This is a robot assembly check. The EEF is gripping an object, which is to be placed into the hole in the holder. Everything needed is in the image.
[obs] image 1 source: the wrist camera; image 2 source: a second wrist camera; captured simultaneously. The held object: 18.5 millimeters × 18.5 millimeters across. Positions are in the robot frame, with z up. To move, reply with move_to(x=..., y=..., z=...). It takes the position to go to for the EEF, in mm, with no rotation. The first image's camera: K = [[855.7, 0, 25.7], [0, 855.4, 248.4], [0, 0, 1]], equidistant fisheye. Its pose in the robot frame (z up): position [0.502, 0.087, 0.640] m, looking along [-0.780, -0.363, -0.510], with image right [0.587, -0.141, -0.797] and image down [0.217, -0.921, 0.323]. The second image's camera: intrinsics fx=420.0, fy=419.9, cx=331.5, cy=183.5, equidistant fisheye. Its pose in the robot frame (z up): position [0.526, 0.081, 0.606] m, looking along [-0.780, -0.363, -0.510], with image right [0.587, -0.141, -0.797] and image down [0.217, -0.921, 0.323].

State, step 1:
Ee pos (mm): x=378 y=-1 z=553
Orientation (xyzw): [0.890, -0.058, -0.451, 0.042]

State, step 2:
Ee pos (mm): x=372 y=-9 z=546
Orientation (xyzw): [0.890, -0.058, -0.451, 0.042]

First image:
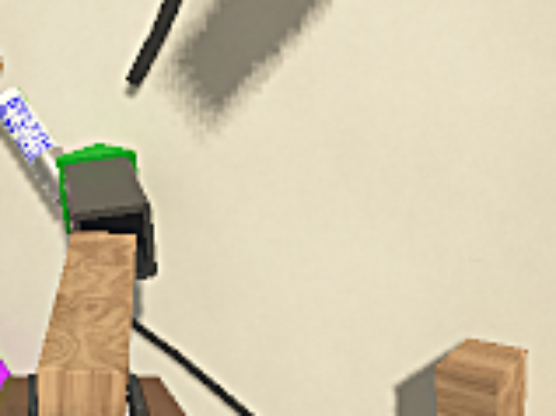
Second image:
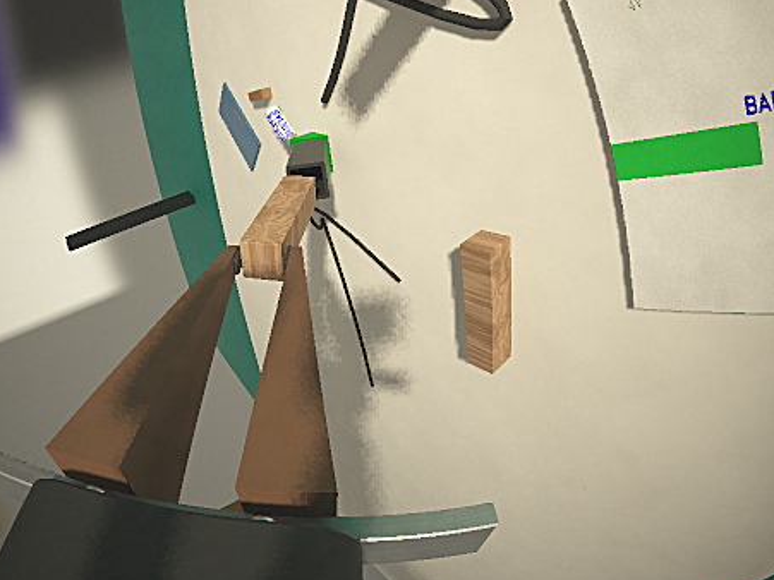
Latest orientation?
[0.890, -0.058, -0.451, 0.042]

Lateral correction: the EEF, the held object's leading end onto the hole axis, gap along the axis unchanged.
move_to(x=375, y=-8, z=542)

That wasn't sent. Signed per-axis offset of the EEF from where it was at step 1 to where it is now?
x=-6 y=-8 z=-7
